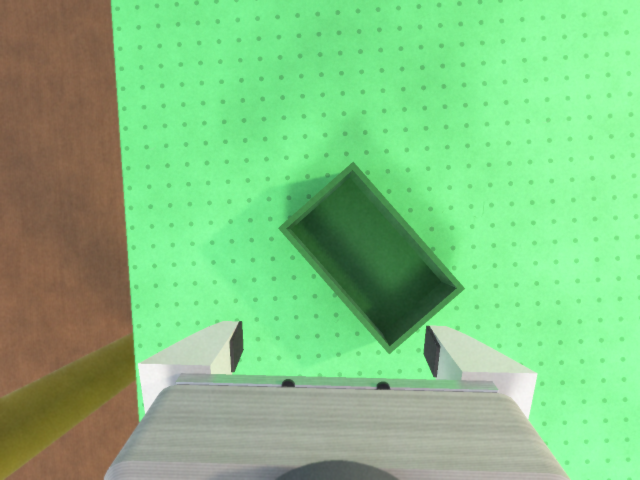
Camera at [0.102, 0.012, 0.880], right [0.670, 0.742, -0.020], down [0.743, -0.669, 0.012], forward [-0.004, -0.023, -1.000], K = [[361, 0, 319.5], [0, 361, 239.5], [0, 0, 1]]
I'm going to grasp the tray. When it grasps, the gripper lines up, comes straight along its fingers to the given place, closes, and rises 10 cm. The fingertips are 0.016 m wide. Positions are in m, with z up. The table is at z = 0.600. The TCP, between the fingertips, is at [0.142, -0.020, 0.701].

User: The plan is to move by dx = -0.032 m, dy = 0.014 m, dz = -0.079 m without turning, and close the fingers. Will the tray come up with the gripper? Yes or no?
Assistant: Yes
